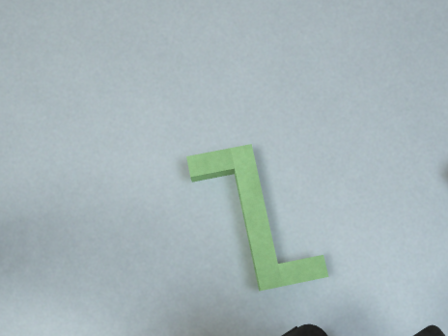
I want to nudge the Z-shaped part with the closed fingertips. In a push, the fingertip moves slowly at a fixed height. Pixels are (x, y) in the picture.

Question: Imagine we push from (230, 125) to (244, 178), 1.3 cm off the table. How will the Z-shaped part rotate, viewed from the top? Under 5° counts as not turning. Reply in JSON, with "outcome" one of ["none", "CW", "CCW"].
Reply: {"outcome": "none"}
